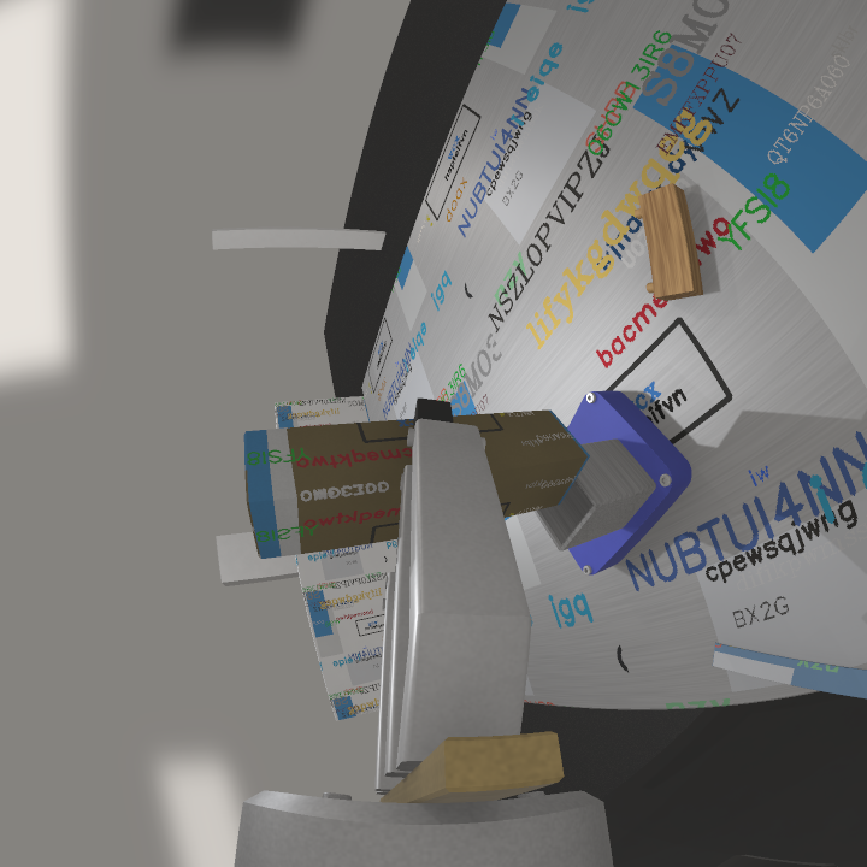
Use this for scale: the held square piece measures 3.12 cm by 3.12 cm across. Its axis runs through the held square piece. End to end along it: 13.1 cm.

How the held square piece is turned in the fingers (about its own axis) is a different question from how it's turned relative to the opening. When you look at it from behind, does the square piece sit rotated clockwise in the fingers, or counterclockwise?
clockwise
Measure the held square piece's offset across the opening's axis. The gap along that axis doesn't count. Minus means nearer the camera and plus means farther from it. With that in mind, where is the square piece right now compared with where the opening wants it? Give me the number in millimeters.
-8.3 mm
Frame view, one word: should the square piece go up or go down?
down
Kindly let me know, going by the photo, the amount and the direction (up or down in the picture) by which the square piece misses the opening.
Up, 20.2 mm
